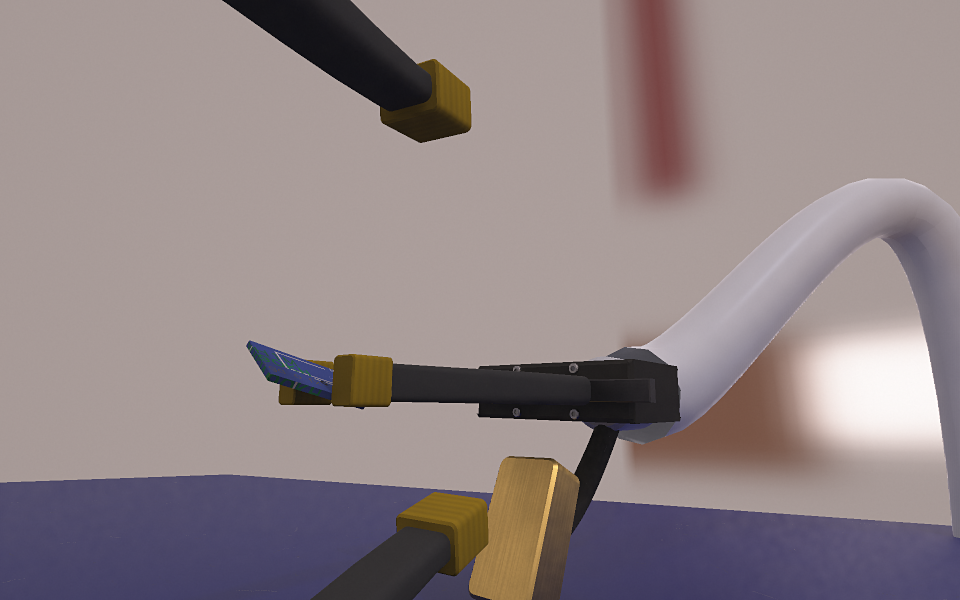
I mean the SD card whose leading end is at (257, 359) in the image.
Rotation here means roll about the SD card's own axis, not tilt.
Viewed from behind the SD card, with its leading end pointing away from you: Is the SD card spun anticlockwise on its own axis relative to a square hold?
Yes
